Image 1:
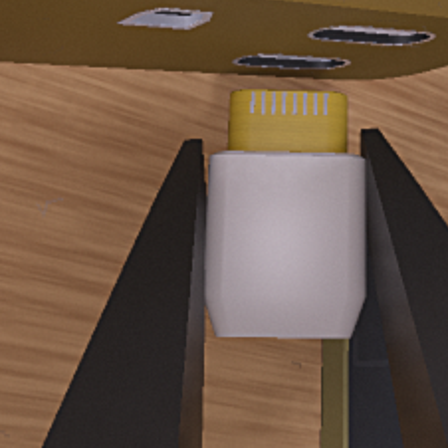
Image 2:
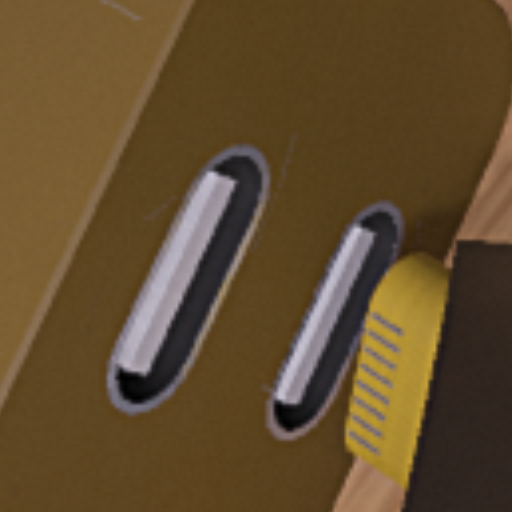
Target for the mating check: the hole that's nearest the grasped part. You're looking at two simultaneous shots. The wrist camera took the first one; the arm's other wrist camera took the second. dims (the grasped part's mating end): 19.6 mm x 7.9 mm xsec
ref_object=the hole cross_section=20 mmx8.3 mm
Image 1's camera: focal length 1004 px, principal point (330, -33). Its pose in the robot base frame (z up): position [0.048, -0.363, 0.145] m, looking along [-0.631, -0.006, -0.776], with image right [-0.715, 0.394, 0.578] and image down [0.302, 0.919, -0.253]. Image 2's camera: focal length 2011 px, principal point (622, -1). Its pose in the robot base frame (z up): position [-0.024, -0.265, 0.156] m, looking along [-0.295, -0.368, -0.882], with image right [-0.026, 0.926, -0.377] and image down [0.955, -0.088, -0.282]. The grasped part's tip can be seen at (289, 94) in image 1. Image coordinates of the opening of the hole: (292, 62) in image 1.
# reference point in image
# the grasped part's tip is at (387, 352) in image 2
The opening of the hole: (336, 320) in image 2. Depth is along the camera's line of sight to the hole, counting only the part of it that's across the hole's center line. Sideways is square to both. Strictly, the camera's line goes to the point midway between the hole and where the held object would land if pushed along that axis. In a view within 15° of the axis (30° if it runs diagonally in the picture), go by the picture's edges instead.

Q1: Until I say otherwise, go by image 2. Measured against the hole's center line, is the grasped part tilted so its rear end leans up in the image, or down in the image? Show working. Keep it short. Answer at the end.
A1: Tip at (387, 352)
10 mm back along its center line: (477, 412)
If it were straight, that would be at (482, 401)
The difference has a component of 11.8 px down in the image
At about 12.66 px/mm, that's 11.8 / 12.66 = 0.9 mm
Its rear end leans asin(0.9 / 10) = 5° that way, so its tip points up in the image
So: down

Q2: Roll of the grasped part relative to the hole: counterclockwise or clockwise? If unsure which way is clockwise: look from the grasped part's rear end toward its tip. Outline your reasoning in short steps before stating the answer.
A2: Across its tip, its midline runs from (368, 446) to (406, 255)
Matched to the hole, that would run from (330, 456) to (444, 250)
So it's rolled about 32° counterclockwise
So: counterclockwise

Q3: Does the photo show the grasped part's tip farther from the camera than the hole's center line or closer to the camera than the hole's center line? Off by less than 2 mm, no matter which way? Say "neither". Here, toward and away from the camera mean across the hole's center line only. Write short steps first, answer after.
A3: Image 2: tip at (387, 352), hole at (336, 320)
Image 1: tip at (289, 94), hole at (292, 62)
Let g be the gap along the axis, d the offset away from image 2's camera, and s the offset downward in image 2
s ≈ 0.5 mm
In image 2 it looks 5.0 mm out along the axis: 0.86 g + 0.51 d = 5.0
In image 1 it looks -0.9 mm across the axis (right is positive): -0.64 d - 0.77 s = -0.9
Solving: g = 5.3 mm, d = 0.8 mm
So: neither

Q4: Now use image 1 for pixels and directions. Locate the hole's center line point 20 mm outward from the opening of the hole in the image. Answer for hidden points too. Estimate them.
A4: (299, 184)

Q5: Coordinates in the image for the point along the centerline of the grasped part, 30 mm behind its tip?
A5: (284, 285)

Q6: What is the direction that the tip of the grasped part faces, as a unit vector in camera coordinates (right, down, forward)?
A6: [0.01, -0.95, 0.32]

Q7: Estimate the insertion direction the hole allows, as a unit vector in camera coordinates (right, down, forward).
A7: [-0.06, -0.96, 0.27]

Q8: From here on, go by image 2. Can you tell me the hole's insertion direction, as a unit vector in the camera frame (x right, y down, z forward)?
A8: [-0.83, -0.32, 0.46]

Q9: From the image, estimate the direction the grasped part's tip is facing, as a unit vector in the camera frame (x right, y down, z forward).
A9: [-0.79, -0.40, 0.47]

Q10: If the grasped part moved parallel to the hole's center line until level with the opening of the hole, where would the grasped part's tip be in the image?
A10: (338, 327)

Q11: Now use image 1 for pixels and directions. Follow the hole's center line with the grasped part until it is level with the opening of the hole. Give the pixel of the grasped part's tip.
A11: (287, 62)

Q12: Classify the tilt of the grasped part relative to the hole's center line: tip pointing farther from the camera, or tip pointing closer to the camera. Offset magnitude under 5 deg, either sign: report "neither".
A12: neither

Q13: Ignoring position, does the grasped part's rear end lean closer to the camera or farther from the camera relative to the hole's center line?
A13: closer

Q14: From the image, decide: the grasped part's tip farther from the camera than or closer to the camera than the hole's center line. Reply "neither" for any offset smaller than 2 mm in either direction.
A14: neither

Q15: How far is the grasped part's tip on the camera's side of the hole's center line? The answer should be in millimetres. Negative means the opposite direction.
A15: -0.3
